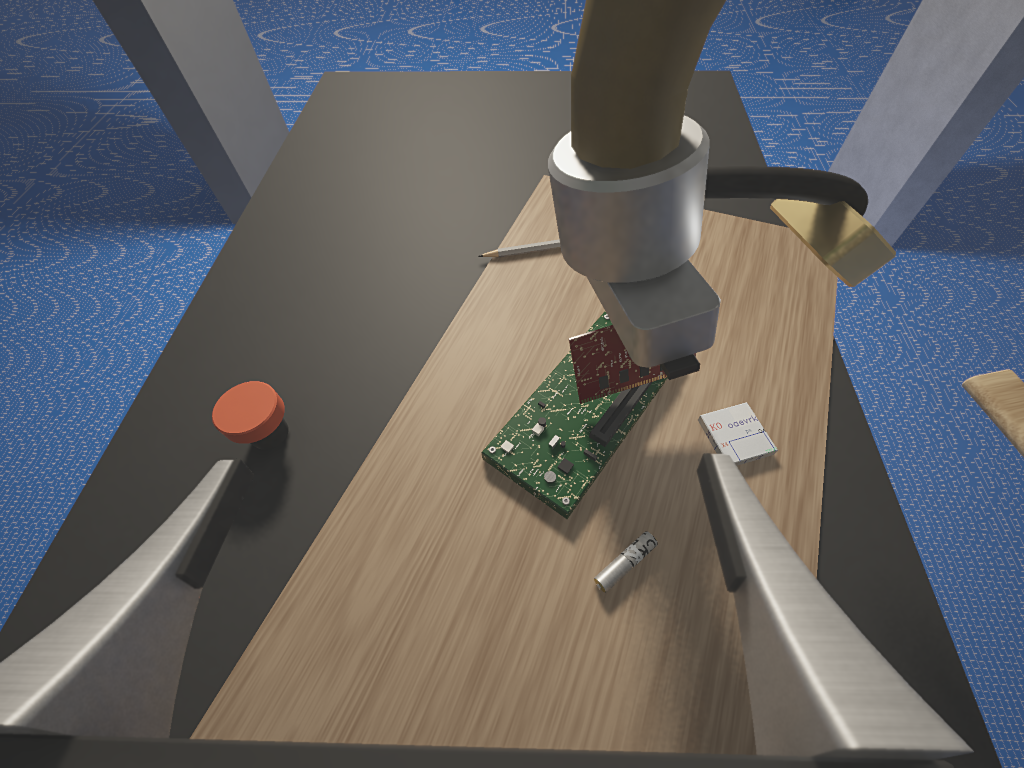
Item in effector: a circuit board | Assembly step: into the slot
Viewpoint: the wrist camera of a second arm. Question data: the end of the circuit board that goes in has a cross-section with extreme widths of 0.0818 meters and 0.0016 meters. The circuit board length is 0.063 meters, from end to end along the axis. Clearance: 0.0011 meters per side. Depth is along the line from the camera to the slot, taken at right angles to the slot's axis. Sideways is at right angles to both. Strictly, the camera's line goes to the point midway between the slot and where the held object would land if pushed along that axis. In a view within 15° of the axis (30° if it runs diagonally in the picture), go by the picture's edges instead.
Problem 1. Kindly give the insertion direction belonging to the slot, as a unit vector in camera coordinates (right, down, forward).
[0.03, 0.55, 0.83]
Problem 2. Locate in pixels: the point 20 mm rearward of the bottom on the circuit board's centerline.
(636, 366)
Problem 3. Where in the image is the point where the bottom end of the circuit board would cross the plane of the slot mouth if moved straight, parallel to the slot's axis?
(634, 392)
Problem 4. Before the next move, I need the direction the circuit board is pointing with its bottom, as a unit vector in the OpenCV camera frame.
[0.20, 0.63, 0.75]
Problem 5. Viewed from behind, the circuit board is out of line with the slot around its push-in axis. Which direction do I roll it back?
Counterclockwise
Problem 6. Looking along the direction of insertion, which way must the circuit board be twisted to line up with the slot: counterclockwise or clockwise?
counterclockwise
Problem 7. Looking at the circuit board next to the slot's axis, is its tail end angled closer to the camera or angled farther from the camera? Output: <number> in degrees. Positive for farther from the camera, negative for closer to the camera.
2
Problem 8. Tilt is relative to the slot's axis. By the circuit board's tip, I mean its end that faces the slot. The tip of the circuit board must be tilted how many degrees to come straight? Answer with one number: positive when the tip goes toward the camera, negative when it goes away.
-2°
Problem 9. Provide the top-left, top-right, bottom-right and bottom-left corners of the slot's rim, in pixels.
(659, 350), (664, 352), (604, 434), (599, 431)
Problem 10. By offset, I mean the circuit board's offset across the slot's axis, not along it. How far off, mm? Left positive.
-1.3 mm
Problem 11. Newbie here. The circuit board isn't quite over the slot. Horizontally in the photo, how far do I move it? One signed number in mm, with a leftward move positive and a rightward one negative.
+1.3 mm
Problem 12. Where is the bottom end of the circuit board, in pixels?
(636, 385)
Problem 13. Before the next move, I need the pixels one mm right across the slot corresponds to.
1.5
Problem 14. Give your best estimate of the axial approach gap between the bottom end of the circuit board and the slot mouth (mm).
8.1 mm
